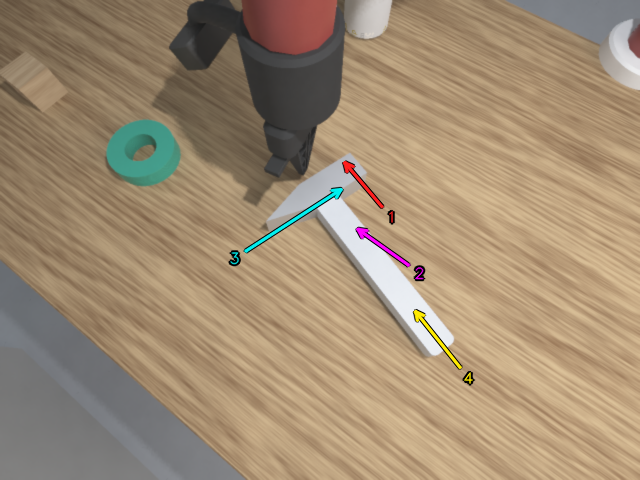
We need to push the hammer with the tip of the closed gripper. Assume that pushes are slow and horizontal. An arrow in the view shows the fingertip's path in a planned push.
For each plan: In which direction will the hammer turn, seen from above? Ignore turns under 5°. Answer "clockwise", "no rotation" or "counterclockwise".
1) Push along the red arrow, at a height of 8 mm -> counterclockwise
